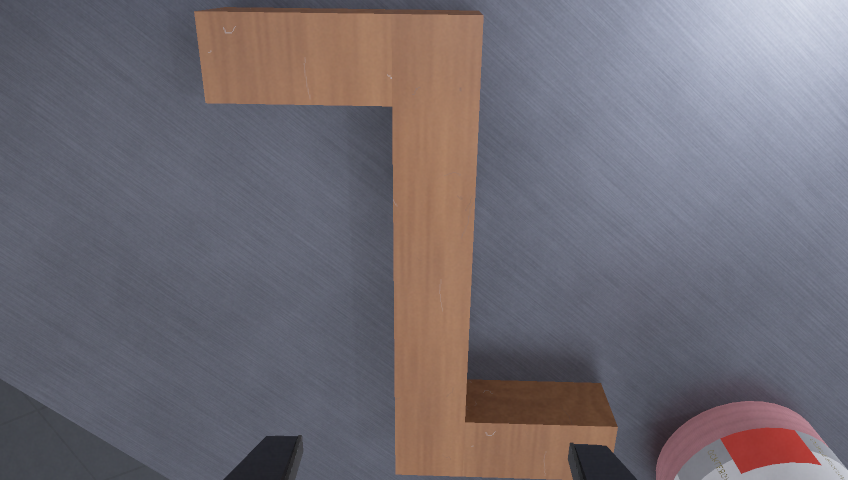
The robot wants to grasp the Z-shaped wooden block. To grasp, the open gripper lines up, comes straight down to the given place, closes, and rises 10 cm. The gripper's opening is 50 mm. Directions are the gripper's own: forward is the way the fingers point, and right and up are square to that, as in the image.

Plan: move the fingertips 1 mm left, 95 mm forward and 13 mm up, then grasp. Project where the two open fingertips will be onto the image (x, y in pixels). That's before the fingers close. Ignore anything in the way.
(357, 208) and (514, 211)

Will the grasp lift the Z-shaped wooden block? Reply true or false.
true
